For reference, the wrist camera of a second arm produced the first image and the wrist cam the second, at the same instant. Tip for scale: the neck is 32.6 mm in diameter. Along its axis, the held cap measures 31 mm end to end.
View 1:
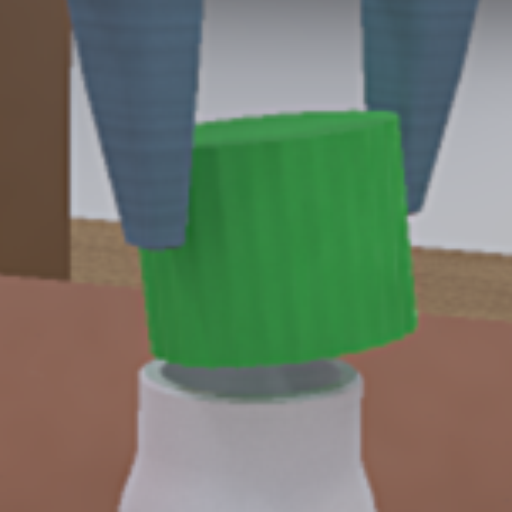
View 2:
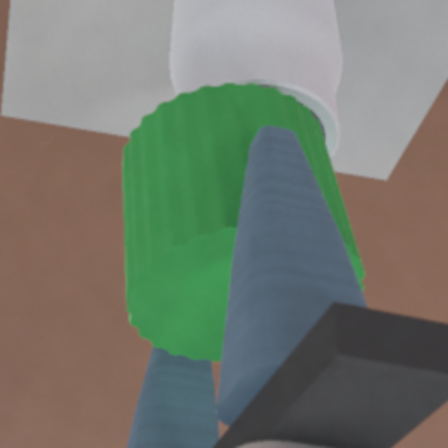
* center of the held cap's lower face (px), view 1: (285, 337)
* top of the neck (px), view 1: (251, 371)
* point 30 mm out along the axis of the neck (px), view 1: (255, 170)
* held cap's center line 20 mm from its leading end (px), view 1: (270, 201)
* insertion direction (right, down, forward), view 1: [-0.05, 0.98, 0.20]
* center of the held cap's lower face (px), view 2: (224, 157)
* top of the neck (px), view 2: (258, 140)
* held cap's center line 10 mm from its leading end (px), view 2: (230, 198)
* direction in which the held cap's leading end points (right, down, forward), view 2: [-0.12, -0.64, 0.76]
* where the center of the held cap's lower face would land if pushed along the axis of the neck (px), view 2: (224, 132)
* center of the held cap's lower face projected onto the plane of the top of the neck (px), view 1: (283, 381)
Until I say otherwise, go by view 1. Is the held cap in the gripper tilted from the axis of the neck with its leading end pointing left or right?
right
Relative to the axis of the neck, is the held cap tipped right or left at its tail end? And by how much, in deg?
7° left
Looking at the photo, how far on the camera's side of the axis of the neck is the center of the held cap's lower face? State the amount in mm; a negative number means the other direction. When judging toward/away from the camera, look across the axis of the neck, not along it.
+5
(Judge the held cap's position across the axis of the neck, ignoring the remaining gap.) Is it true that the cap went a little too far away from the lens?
No
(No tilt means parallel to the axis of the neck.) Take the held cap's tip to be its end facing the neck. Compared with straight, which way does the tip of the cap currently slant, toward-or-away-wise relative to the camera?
Toward the camera
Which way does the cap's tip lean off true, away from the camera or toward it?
Toward
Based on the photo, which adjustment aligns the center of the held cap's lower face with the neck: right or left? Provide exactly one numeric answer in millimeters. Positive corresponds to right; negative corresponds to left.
-5
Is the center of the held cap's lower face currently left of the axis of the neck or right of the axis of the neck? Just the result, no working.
right
